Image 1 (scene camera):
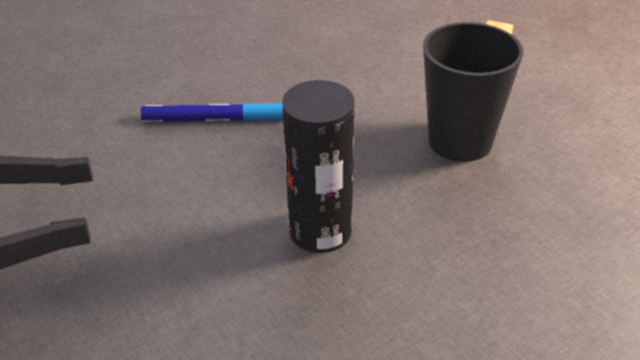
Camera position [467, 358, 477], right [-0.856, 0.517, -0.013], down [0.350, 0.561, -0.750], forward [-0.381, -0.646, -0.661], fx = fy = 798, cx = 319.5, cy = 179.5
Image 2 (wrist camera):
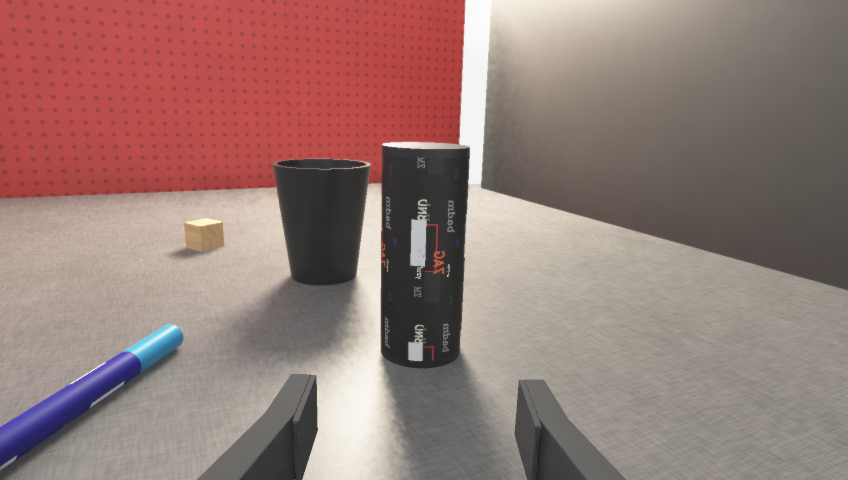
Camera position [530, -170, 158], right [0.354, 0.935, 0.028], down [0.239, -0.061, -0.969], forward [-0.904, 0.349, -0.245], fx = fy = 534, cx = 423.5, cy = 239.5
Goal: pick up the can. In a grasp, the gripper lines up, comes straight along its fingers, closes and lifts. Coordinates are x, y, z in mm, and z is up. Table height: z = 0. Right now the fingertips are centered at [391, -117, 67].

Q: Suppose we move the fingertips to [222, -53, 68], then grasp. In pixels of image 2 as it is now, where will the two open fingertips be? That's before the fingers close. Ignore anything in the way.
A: [372, 248] and [469, 250]

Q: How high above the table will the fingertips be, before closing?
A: 68 mm

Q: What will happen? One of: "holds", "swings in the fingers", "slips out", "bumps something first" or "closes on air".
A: holds

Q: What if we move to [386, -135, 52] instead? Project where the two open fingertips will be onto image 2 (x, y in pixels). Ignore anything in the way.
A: [257, 445] and [454, 449]

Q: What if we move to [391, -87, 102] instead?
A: [412, 288] and [608, 293]

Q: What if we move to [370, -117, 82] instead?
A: [305, 331] and [487, 335]

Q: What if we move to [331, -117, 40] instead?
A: [294, 387] and [440, 390]

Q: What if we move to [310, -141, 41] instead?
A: [234, 369] and [373, 372]

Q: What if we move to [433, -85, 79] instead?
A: [470, 425] and [712, 431]

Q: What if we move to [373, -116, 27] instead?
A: [315, 474] and [486, 478]

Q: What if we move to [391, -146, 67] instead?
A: [219, 419] and [431, 423]
